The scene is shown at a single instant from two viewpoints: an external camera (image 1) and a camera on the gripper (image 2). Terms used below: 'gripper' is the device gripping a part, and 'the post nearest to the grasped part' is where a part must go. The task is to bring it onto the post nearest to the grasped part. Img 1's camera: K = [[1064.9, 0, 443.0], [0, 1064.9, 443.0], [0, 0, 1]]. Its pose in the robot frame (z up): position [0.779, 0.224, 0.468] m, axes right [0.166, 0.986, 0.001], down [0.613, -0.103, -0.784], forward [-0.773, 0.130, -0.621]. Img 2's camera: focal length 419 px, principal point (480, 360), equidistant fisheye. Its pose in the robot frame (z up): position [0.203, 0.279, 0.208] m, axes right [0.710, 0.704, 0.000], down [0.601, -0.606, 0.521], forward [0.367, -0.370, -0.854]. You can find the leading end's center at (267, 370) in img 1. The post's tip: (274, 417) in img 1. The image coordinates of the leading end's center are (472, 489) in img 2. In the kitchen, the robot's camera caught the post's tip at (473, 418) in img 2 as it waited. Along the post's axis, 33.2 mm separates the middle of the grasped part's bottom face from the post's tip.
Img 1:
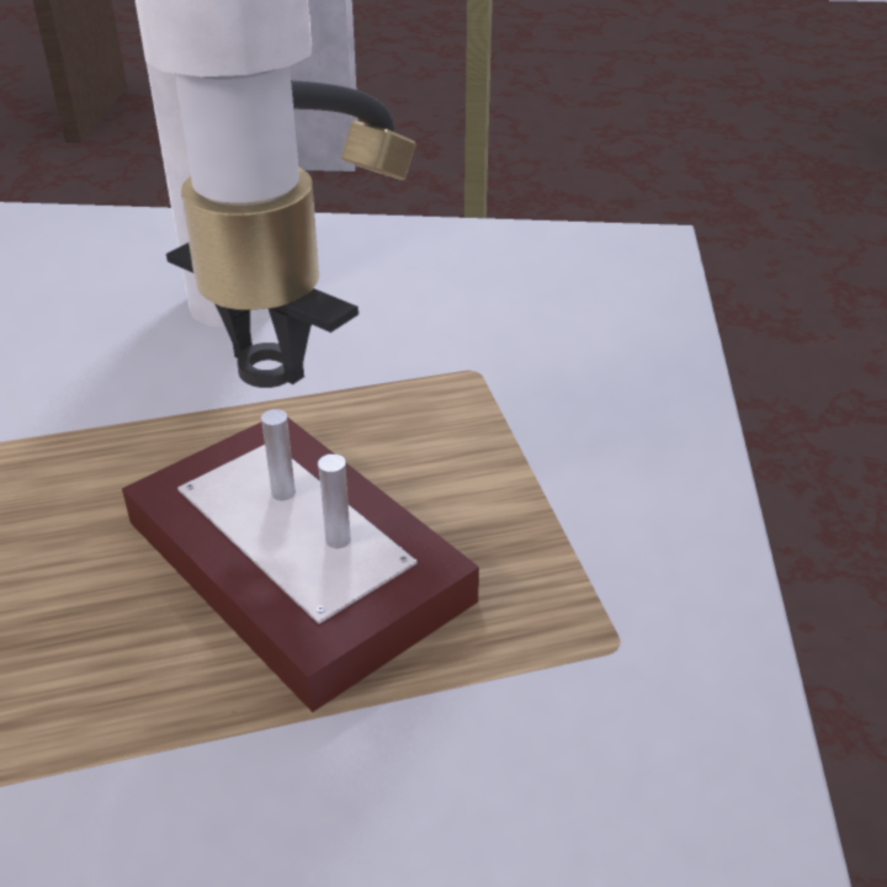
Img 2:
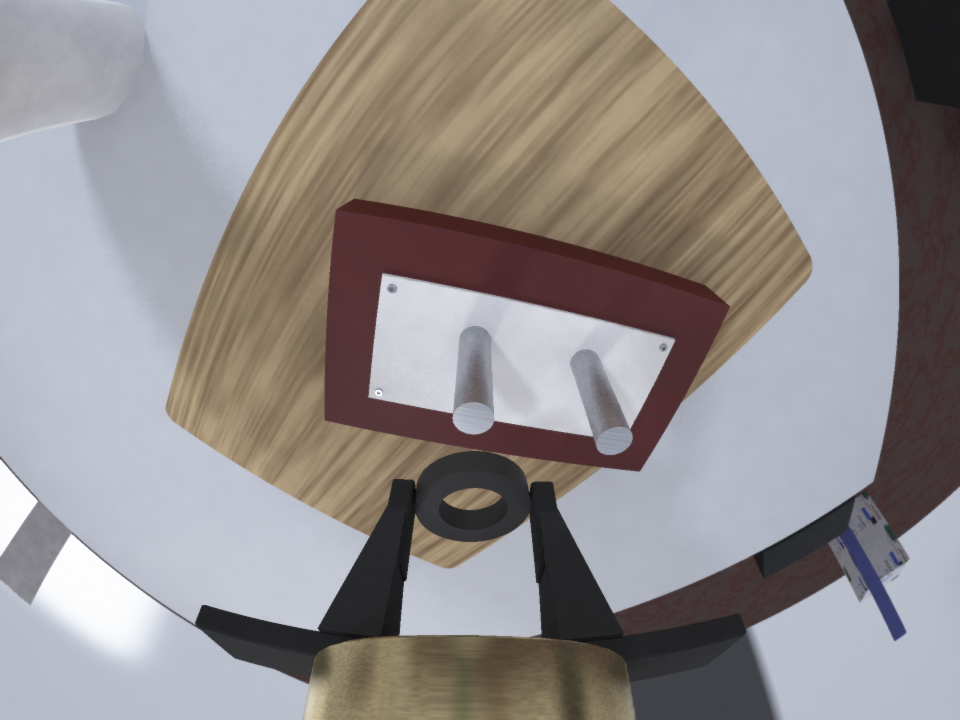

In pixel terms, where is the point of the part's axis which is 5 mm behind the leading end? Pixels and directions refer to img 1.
(267, 363)
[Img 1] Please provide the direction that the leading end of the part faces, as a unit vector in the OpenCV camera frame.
[-0.05, 0.76, 0.65]
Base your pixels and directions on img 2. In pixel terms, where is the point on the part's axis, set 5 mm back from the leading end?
(472, 502)
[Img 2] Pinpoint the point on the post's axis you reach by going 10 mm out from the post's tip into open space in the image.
(473, 437)
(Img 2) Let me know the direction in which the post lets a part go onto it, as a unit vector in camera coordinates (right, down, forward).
[0.00, -0.52, 0.85]
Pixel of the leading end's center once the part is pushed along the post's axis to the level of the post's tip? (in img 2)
(473, 419)
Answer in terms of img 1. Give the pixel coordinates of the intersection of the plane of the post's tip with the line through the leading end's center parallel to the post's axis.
(273, 417)
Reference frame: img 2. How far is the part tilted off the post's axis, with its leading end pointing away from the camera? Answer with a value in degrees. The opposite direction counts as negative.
0
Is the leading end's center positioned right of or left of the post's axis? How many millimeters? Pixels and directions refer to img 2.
0.0 mm
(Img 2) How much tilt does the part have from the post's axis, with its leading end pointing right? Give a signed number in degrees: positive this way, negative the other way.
-3
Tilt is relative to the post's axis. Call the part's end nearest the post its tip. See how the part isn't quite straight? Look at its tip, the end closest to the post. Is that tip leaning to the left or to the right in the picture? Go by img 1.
Left
